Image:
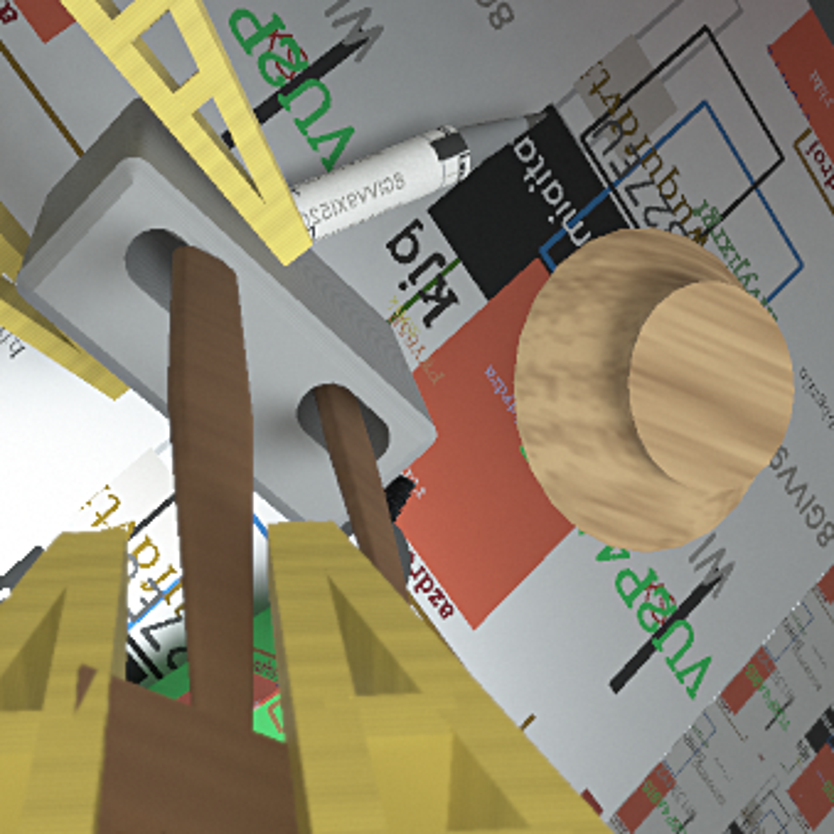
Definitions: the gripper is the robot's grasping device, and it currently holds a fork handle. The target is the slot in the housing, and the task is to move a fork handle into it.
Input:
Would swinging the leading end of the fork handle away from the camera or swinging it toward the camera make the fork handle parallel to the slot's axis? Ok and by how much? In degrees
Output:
0°

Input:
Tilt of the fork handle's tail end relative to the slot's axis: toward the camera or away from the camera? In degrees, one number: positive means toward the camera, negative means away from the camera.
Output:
0

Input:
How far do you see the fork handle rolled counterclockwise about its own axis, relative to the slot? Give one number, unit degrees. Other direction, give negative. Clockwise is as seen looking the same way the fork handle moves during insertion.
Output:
+17

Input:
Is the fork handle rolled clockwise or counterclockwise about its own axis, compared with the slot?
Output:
Counterclockwise

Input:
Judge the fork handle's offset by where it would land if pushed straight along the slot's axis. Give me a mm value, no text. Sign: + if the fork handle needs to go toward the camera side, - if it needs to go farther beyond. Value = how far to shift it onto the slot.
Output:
-2.7

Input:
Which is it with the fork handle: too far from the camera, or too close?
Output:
Too close to the camera, 2.7 mm.

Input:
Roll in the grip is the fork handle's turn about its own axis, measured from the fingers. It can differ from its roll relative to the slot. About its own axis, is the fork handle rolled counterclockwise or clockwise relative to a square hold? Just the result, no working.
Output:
Clockwise
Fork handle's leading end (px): [204, 257]
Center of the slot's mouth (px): [175, 276]
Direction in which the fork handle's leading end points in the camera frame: [-0.03, -0.43, 0.90]
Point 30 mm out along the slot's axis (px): [174, 369]
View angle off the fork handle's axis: 17°
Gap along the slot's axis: 1.3 mm
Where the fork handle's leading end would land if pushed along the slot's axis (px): [204, 254]
